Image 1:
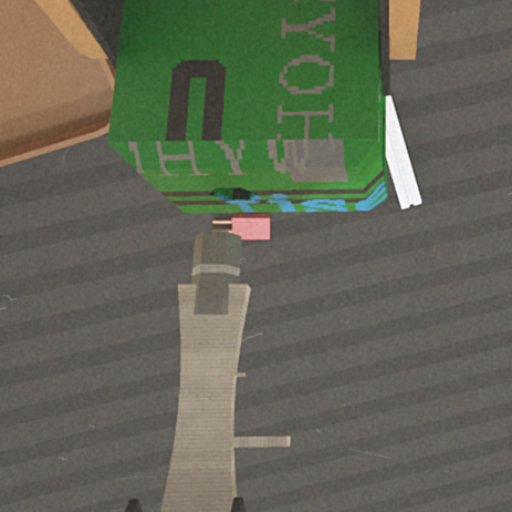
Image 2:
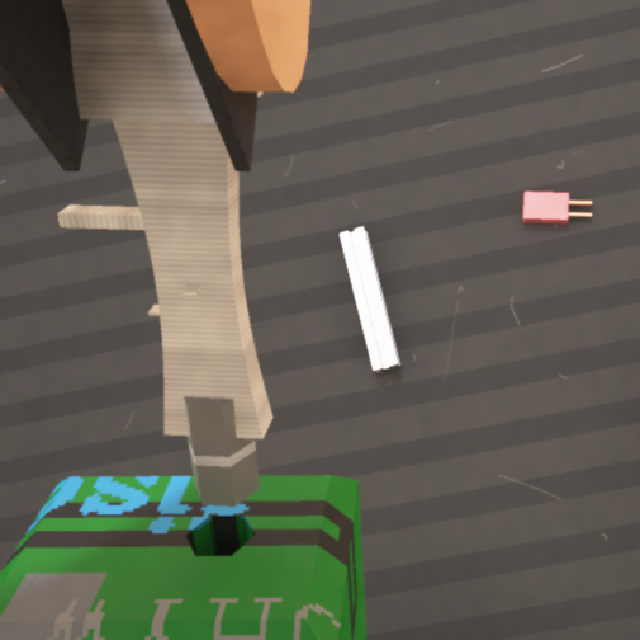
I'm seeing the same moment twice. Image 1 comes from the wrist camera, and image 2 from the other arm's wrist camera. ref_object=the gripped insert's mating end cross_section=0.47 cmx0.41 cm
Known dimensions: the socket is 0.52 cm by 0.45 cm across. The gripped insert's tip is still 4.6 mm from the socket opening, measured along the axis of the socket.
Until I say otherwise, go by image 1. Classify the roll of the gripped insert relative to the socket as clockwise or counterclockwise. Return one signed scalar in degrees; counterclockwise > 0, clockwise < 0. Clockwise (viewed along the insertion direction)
-5
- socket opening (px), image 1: (233, 194)
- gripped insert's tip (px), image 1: (218, 235)
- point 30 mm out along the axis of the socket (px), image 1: (213, 500)
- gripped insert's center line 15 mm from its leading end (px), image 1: (208, 385)
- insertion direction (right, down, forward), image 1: [-0.02, -0.95, 0.30]
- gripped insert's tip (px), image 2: (227, 488)
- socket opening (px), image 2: (220, 535)
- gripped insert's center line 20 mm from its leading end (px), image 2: (192, 224)
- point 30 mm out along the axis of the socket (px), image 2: (163, 135)
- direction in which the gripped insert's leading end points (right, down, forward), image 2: [-0.01, 0.90, 0.44]
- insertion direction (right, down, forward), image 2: [-0.01, 0.90, 0.44]
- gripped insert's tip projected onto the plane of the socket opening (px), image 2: (234, 539)
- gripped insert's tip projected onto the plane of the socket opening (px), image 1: (221, 192)
